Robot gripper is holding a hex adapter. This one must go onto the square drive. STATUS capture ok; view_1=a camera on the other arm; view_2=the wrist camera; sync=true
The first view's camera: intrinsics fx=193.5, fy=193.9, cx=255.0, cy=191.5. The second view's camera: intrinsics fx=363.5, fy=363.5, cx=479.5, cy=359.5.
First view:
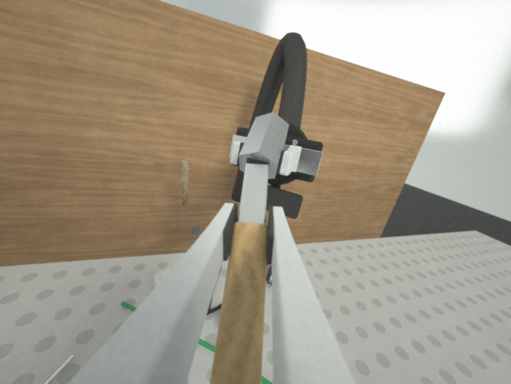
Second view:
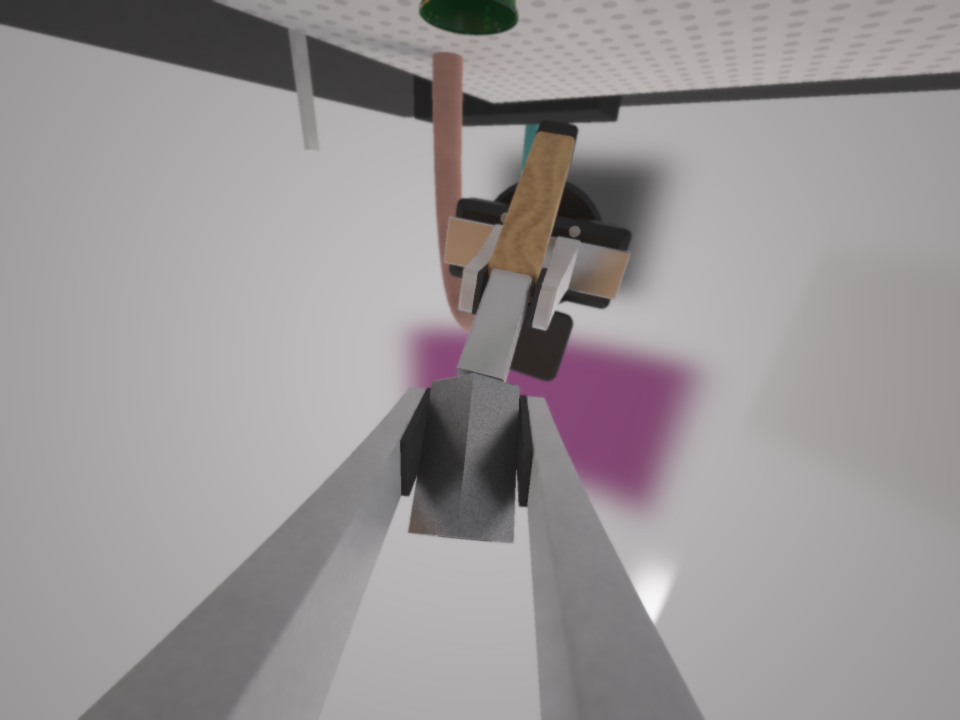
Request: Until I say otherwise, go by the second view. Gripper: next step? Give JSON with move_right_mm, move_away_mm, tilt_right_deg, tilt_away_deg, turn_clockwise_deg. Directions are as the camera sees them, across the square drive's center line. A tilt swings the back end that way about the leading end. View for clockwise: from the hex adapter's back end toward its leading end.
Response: {"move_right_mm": 0.0, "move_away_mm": 0.0, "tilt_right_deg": -11, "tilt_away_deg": 1, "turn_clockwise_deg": 2}
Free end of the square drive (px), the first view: [257, 171]
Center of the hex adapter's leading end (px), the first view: [257, 167]
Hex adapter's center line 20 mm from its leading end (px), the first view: [265, 144]
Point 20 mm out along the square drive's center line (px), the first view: [259, 146]
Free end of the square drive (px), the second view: [479, 383]
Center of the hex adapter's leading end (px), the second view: [476, 392]
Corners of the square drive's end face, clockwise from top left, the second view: [456, 367], [503, 379], [501, 398], [459, 386]
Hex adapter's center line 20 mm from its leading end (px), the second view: [469, 468]
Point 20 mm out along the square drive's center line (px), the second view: [457, 454]
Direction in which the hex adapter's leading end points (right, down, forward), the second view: [0.09, -0.89, 0.46]
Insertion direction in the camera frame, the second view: [0.28, -0.85, 0.45]
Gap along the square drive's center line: 2.9 mm
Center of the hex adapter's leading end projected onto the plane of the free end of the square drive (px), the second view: [479, 383]
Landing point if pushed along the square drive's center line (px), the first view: [257, 171]
